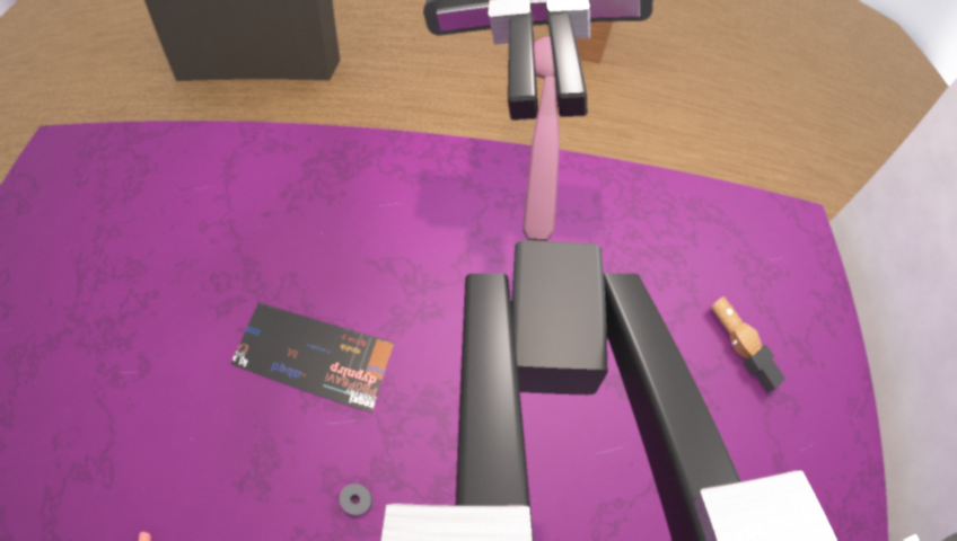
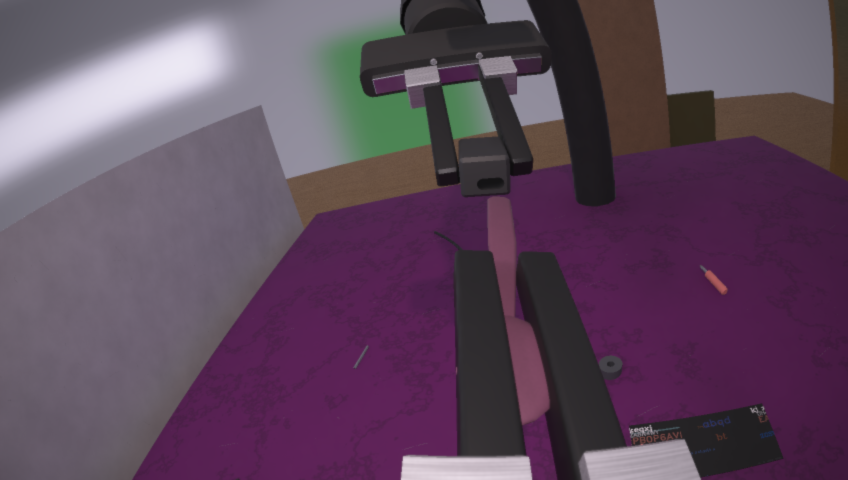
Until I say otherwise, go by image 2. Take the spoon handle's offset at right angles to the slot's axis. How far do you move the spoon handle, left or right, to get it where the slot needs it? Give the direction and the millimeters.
2.6 mm left

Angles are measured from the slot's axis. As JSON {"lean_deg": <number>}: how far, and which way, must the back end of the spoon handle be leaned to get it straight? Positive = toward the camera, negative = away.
{"lean_deg": -2}

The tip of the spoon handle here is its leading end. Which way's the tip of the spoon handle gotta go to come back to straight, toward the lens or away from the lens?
Toward

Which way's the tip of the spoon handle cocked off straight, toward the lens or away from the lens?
Away

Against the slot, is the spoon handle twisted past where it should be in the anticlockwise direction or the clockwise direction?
clockwise

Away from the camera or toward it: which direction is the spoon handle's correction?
Toward the camera.

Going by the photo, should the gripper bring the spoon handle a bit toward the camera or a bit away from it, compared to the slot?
A bit toward the camera, 4.1 mm.

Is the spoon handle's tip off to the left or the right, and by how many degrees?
The right, 3°

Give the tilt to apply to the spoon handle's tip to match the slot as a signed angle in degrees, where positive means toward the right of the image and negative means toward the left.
-3°

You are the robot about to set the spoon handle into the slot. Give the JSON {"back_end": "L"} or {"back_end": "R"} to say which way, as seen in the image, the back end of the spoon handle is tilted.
{"back_end": "L"}
